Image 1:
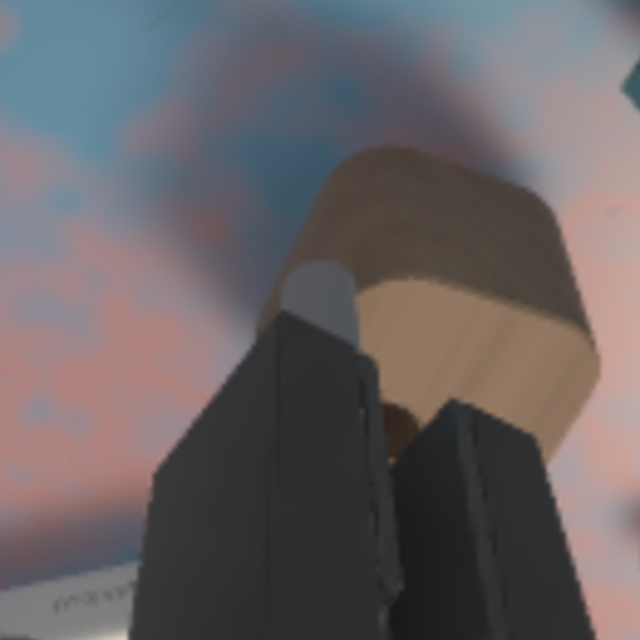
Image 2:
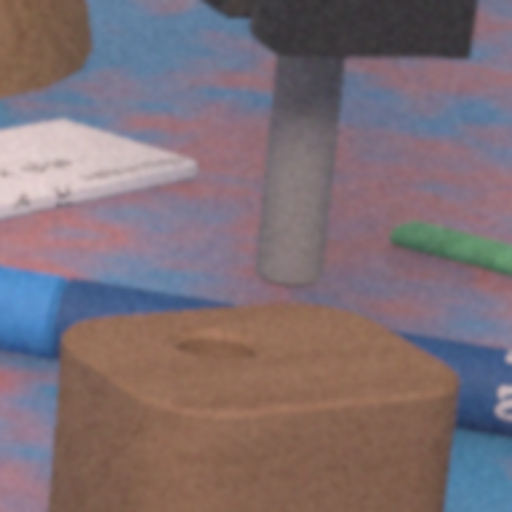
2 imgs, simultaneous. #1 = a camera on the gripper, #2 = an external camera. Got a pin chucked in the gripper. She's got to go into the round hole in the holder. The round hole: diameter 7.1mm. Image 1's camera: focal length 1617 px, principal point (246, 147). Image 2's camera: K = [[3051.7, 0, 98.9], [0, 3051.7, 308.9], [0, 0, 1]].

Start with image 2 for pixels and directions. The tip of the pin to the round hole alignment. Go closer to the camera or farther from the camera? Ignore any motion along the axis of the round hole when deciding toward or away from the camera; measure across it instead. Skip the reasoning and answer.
Closer

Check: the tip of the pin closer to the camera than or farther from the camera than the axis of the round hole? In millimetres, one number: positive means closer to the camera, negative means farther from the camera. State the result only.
-18.2

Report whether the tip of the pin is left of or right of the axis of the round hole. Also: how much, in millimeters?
Right, 5.9 mm

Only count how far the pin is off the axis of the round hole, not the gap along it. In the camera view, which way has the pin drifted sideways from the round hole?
To the right
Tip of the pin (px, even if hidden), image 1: (319, 287)
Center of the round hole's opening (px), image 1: (382, 435)
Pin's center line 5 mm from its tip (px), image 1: (321, 321)
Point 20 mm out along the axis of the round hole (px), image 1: (400, 592)
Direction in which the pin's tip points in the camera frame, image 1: [0.00, -0.51, 0.86]
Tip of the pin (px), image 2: (288, 277)
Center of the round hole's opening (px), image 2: (216, 343)
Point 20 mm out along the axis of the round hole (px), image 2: (237, 125)
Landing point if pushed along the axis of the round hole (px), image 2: (287, 290)
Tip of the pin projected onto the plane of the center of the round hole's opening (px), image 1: (318, 279)

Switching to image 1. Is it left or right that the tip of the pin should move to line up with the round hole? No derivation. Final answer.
Right

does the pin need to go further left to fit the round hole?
no
